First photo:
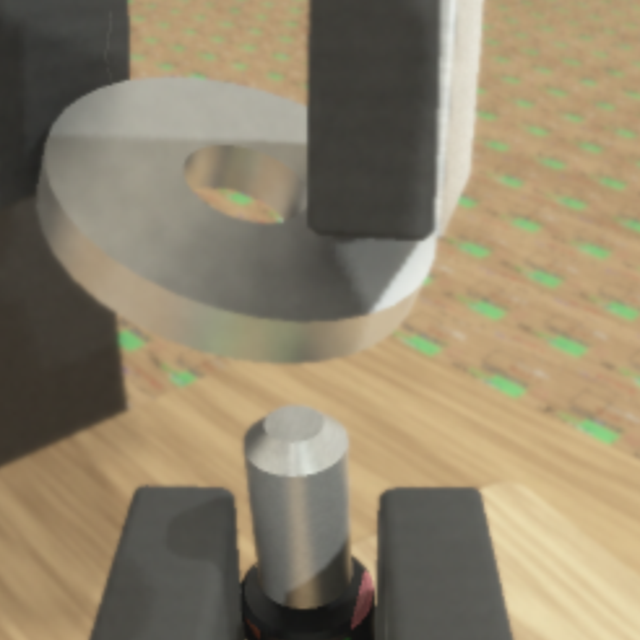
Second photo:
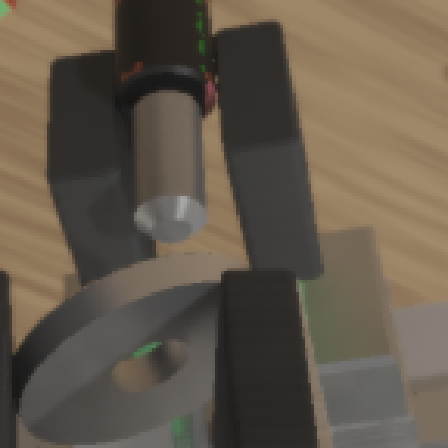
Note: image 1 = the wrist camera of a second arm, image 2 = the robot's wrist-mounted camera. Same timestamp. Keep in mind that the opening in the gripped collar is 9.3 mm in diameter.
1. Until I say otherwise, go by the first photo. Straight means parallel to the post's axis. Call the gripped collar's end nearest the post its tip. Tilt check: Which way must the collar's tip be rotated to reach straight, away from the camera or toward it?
The tip must be rotated 9° toward the camera.
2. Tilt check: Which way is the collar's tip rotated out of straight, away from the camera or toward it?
The tip is rotated 9° away from the camera.
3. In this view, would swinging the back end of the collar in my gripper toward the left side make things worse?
No
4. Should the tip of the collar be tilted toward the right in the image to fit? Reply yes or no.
yes
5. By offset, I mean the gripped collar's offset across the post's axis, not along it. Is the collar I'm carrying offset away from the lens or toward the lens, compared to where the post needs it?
It's offset away from the lens.
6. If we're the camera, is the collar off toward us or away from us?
away from us
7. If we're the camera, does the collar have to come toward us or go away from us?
toward us
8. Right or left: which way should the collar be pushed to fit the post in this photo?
It should be pushed to the right.
